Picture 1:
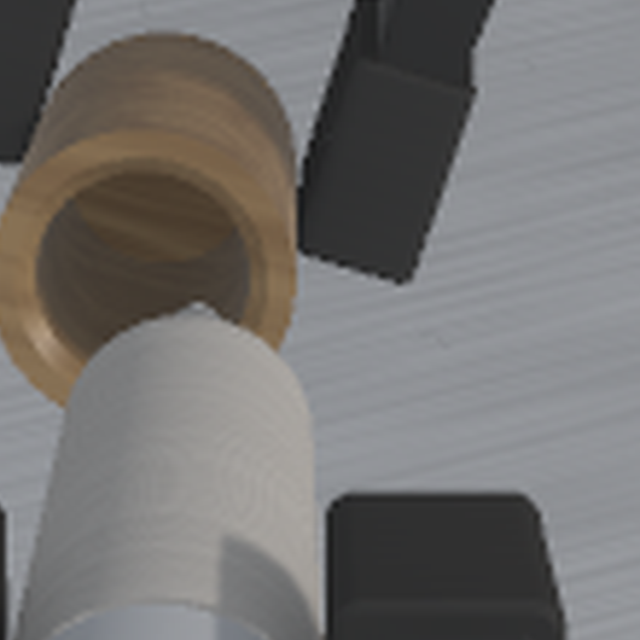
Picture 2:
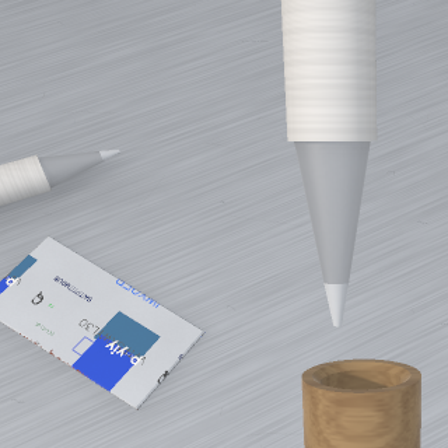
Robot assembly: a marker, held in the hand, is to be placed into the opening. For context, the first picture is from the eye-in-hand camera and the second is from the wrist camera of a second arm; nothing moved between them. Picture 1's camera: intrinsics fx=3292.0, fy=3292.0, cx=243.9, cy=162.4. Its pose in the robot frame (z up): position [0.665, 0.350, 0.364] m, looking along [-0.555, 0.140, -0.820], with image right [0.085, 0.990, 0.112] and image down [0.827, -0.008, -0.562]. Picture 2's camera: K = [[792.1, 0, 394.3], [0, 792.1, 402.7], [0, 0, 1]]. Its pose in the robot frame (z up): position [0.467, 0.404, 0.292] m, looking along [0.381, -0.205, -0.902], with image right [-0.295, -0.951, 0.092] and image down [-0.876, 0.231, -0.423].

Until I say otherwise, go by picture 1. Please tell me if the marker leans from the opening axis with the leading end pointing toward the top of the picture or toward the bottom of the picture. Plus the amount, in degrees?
0.8 degrees down

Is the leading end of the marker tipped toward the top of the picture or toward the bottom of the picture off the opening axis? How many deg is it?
0.8 degrees down

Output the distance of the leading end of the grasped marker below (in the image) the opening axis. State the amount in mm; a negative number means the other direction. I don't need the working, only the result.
-0.2

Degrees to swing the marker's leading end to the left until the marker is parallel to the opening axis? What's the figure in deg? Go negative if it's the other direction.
-0.5

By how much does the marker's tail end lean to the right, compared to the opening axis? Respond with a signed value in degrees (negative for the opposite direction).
0.5

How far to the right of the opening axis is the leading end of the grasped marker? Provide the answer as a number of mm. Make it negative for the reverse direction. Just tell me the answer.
4.6

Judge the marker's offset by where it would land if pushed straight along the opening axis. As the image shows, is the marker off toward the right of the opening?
Yes
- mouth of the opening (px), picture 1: (141, 281)
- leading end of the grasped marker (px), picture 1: (198, 312)
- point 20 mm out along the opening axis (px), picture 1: (128, 349)
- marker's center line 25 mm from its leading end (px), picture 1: (190, 402)
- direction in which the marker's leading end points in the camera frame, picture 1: [0.01, -0.19, 0.98]
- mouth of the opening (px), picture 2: (361, 374)
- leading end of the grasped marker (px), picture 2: (337, 325)
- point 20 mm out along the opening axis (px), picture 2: (360, 273)
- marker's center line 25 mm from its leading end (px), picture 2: (333, 190)
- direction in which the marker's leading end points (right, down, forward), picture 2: [0.00, 0.94, 0.33]
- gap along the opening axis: 10.2 mm
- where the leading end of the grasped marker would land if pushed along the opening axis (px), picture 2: (338, 377)
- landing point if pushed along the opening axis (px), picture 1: (202, 279)

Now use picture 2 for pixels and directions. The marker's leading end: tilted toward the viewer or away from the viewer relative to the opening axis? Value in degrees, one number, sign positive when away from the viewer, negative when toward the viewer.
0.9
